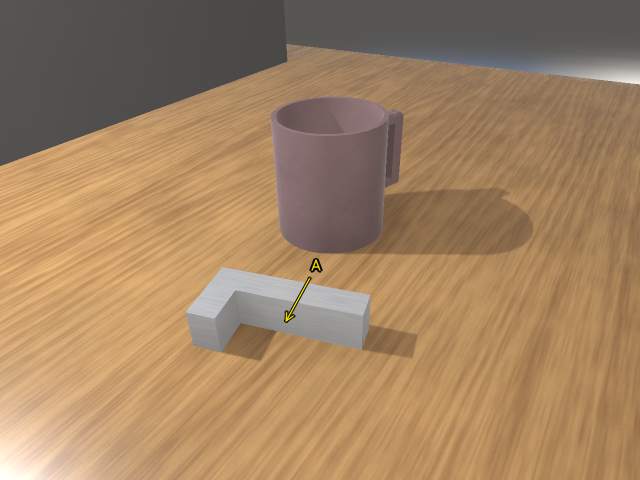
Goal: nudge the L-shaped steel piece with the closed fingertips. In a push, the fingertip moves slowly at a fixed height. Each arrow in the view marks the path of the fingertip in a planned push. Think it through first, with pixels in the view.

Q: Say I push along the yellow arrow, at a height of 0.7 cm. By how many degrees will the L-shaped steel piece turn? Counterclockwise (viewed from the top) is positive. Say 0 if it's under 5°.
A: Center of mass: (273, 309)
Path: (309, 278) to (286, 320)
Looking along the push, its line passes 0.8 cm left of the center of mass.
Pushing on the left turns it clockwise.
Answer: -24
